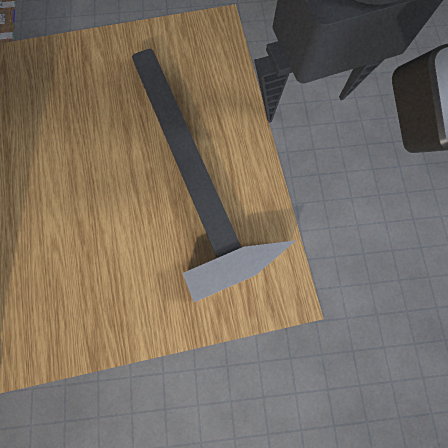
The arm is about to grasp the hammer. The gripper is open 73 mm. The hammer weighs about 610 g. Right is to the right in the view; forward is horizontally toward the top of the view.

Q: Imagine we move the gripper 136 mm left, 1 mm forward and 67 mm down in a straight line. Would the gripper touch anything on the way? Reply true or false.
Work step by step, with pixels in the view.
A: Path of the gripper's tip: (305, 109) to (176, 142)
Height above the table: 47 mm to -20 mm
After 83 mm, a finger hits the hammer at (191, 137).
Answer: true
